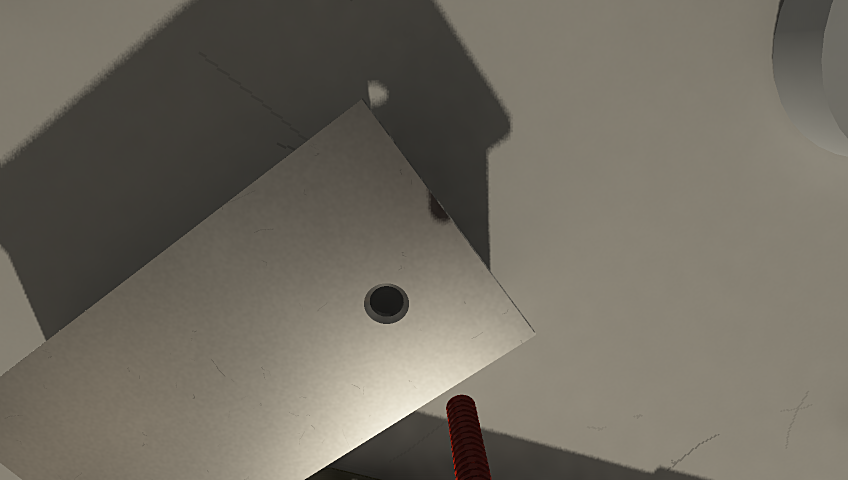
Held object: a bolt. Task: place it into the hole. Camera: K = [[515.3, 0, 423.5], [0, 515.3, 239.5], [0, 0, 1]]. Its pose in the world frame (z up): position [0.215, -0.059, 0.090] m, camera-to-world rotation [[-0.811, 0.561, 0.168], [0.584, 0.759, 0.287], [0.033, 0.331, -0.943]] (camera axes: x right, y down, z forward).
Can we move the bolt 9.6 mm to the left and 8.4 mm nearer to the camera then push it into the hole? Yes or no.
No. Tilt the bolt's rear end 2° nearer to the camera, pivoting on its tip. Then make that move, and slide it straight in.

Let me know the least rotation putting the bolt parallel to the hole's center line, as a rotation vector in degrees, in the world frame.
[2, 0, 0]

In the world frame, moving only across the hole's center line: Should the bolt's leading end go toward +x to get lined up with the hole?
yes

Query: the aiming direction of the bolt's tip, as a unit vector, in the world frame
[-0.01, -0.04, -1.00]

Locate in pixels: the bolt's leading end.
[460, 405]

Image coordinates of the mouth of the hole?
[386, 303]

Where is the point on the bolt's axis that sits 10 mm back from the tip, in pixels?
[470, 464]

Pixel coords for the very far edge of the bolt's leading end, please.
[460, 417]

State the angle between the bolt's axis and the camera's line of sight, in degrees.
40

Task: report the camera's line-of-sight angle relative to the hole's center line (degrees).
26

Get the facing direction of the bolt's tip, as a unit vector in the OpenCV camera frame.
[-0.05, -0.36, 0.93]

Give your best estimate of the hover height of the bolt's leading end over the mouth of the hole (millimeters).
14.1

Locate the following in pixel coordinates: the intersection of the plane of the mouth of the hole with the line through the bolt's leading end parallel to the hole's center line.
[451, 348]
